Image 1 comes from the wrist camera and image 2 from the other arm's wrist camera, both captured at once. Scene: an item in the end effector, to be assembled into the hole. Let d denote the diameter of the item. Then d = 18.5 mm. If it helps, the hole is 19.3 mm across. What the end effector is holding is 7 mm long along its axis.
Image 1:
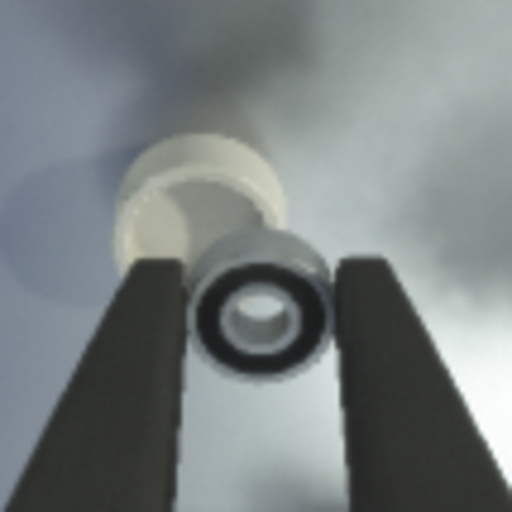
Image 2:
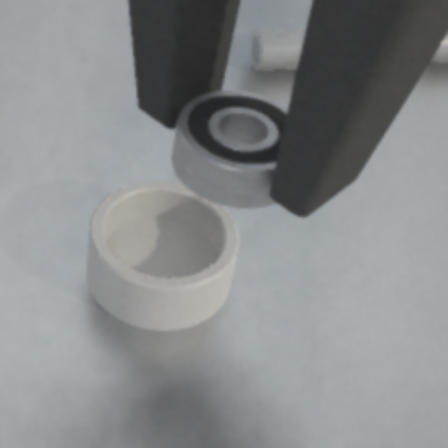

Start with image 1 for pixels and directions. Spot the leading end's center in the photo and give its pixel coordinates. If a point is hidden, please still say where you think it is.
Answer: [260, 293]

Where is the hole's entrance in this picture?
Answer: [198, 245]

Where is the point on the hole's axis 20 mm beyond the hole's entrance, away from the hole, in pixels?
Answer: [192, 324]

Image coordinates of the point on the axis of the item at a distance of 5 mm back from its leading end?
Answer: [260, 313]

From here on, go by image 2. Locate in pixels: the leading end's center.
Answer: [235, 165]

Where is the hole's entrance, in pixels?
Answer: [164, 230]

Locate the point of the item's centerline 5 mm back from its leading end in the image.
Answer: [241, 138]

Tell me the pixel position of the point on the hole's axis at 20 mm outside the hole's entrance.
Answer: [178, 135]

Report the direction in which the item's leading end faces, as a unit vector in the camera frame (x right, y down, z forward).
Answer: [-0.08, 0.73, 0.68]

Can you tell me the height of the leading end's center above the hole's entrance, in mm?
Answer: 18

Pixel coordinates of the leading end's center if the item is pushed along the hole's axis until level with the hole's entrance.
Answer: [217, 250]

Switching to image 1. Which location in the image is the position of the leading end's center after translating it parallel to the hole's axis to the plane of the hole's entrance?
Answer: [260, 224]

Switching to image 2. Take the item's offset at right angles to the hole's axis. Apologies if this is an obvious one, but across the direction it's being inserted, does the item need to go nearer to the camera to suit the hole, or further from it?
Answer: further

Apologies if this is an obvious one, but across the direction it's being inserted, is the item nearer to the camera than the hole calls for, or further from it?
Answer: nearer

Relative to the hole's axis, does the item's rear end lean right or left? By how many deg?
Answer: 1° right

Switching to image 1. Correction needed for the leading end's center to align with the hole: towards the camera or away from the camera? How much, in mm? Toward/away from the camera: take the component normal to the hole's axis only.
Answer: 4 mm away

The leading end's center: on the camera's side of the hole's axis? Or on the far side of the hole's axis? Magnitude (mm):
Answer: 4 mm to the camera's side

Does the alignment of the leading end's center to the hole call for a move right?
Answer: No

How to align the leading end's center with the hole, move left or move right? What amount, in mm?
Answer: 8 mm left
